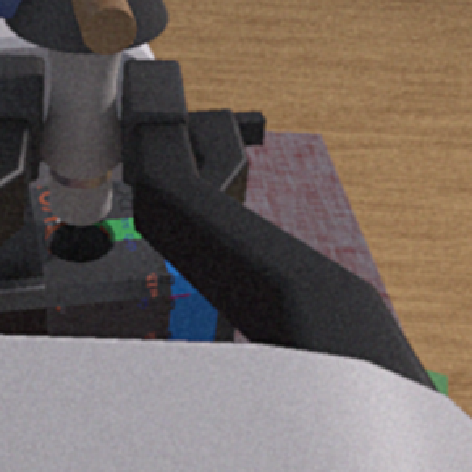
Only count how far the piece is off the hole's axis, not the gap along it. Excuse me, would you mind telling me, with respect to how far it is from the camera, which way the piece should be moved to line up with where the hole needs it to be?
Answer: Nearer the camera
